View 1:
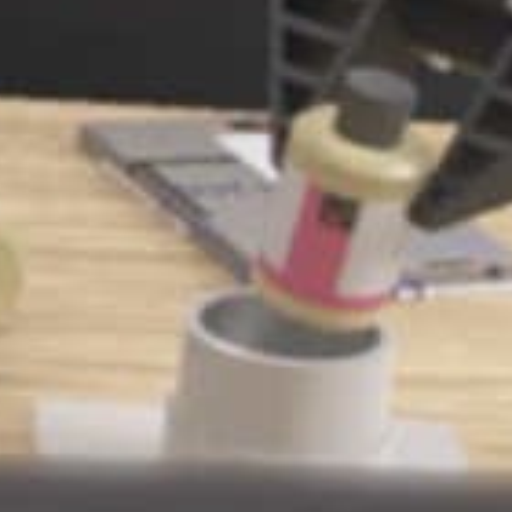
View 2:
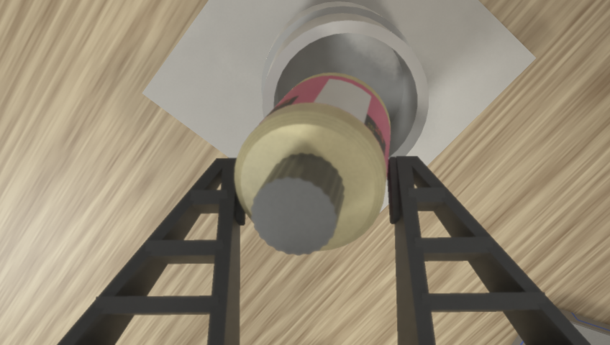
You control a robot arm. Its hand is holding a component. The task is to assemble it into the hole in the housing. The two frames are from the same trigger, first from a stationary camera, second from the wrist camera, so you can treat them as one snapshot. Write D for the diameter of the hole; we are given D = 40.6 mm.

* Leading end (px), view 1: (317, 299)
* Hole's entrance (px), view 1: (290, 325)
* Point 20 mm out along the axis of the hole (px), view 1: (300, 240)
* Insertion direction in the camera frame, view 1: [-0.11, 0.93, 0.35]
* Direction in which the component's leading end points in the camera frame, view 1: [-0.24, 0.85, 0.46]
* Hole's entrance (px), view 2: (345, 107)
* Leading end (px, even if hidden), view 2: (333, 127)
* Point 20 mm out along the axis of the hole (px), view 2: (351, 129)
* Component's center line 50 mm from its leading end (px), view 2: (296, 210)
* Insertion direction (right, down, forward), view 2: [0.00, -0.39, 0.92]
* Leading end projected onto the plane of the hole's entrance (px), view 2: (332, 120)
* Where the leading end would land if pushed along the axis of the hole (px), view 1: (314, 327)
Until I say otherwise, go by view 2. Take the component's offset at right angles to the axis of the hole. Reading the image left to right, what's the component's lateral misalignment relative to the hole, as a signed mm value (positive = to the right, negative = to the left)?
-4.4 mm
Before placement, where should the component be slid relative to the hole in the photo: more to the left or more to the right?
It should be slid more to the right.
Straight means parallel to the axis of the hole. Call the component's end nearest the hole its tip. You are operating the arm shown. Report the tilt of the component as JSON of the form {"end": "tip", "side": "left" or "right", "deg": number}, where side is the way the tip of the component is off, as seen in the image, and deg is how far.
{"end": "tip", "side": "right", "deg": 11}
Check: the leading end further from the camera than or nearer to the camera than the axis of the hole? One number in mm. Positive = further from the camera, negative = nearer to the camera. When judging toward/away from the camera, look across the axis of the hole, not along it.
2.9
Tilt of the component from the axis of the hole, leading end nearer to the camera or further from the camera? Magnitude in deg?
Further, 3°
